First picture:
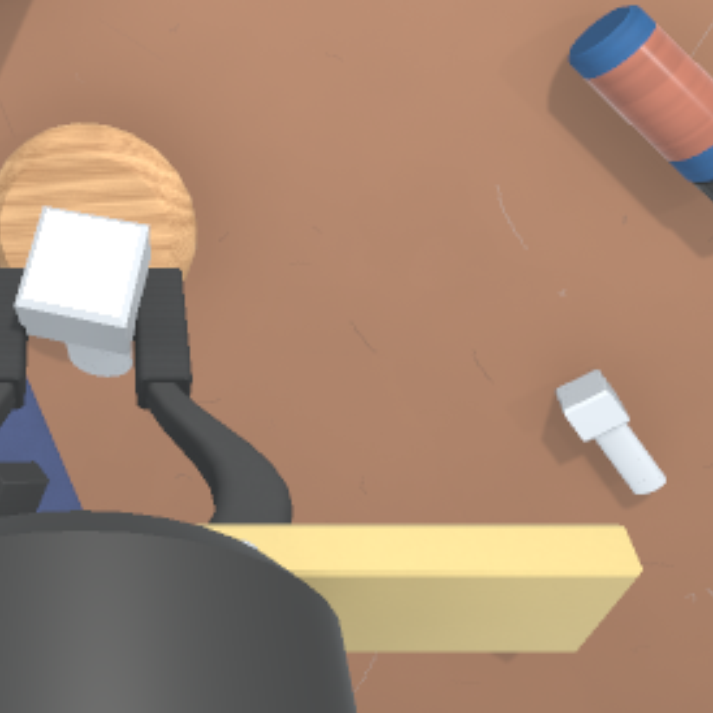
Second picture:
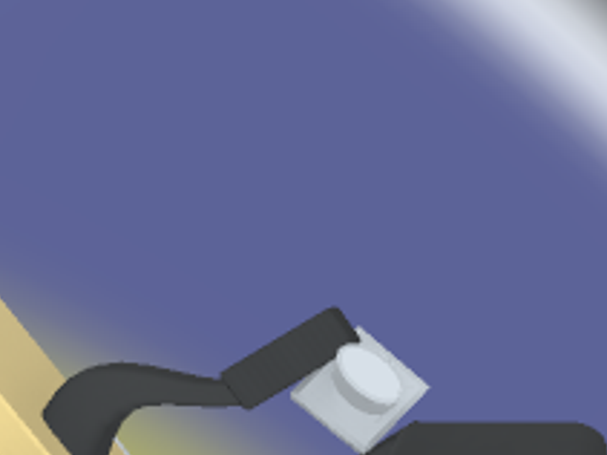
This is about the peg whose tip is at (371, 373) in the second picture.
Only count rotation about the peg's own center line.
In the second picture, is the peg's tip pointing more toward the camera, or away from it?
toward
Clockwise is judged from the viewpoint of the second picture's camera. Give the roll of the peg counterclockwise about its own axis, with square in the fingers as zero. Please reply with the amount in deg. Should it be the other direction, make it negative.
14
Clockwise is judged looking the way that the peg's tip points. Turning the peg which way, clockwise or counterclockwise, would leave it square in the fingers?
counterclockwise
